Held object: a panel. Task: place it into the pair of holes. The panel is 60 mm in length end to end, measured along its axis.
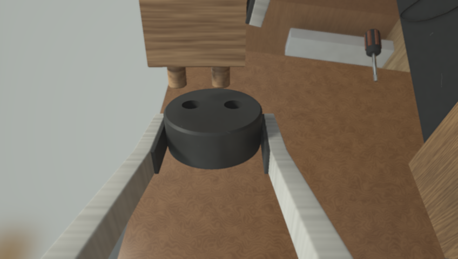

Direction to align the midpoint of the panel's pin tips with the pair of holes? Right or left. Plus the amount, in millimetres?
Right, 5.1 mm

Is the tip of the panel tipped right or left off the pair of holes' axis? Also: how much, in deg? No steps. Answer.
Left, 1 deg

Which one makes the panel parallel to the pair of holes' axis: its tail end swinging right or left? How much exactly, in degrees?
Left, 1 deg

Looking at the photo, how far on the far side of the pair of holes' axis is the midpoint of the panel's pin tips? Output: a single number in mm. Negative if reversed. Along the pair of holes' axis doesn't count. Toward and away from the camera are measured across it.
+2.7

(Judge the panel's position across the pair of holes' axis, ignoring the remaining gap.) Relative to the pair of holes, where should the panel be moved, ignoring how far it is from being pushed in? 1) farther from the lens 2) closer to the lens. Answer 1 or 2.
2

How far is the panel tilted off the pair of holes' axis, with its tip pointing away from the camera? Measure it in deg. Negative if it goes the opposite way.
-4

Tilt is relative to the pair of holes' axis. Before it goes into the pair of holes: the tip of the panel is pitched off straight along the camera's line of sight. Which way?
Toward the lens

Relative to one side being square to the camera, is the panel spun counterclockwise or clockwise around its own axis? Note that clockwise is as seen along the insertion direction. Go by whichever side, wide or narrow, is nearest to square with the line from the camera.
Clockwise
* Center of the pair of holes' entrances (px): [212, 104]
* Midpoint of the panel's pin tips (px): [199, 85]
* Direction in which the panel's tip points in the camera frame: [0.00, 0.88, 0.47]
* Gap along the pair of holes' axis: 8.0 mm
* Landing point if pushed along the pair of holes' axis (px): [200, 102]
